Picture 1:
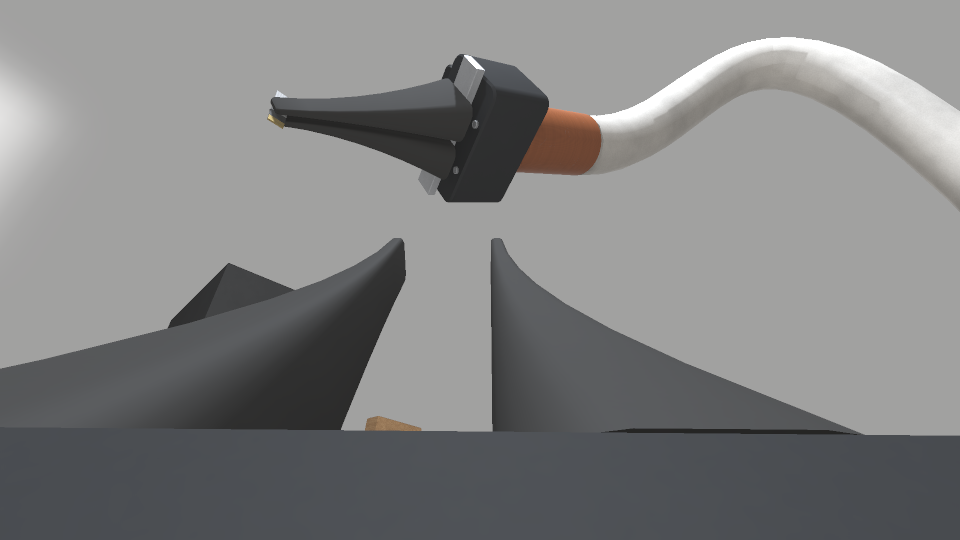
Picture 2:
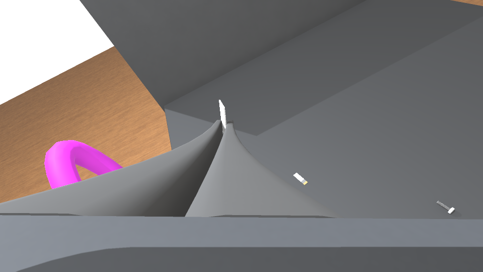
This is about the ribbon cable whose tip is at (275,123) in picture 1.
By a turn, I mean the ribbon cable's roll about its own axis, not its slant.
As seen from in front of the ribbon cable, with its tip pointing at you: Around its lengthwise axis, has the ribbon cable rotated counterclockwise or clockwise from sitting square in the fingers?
clockwise

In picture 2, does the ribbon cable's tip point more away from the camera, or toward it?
away

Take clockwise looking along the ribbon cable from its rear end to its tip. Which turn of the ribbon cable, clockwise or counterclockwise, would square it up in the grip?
clockwise

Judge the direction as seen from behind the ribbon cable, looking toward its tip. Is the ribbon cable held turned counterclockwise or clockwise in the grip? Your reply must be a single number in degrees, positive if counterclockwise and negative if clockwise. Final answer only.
22

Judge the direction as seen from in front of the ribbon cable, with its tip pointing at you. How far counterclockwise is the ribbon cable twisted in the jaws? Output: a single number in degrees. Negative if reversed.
-22
